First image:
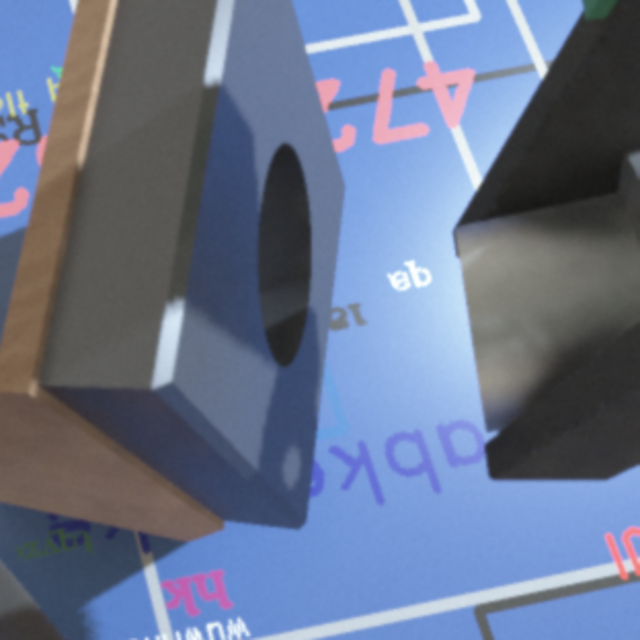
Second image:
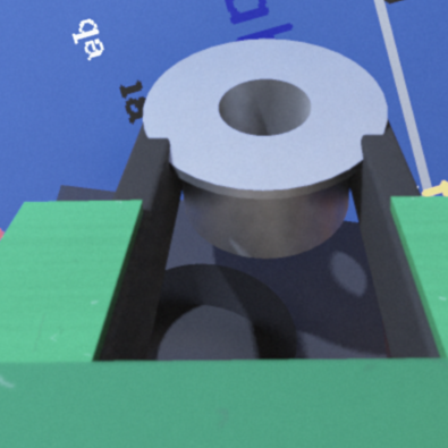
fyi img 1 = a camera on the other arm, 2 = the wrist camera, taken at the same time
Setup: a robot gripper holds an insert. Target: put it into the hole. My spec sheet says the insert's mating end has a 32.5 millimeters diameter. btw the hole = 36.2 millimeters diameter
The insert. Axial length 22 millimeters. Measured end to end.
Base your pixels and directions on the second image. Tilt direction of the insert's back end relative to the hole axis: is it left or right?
Left
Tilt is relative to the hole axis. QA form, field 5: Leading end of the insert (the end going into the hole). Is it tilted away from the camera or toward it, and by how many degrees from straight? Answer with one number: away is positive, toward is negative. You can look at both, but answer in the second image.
3°
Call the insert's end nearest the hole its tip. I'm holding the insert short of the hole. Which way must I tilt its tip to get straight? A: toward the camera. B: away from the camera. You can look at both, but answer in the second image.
A
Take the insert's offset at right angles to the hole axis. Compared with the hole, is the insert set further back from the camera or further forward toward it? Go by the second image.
Further back
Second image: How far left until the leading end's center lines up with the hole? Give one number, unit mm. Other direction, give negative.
+5.9
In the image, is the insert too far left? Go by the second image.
No
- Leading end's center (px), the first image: x=470, y=330
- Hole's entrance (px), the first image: x=287, y=257
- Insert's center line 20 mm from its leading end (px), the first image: x=633, y=305
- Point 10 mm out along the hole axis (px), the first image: x=354, y=253
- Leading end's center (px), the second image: x=266, y=196
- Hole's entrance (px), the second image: x=209, y=330
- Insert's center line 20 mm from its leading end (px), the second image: x=264, y=117
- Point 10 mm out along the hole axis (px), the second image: x=215, y=297
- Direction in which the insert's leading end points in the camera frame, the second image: [0.03, 0.77, 0.64]
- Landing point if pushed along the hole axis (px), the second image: x=247, y=283
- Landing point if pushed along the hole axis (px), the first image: x=299, y=331
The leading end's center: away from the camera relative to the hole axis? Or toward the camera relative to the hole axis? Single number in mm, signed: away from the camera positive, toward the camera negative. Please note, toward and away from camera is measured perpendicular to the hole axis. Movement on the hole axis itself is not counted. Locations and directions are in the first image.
+9.1
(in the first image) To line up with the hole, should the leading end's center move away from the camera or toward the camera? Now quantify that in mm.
Toward, 9.1 mm
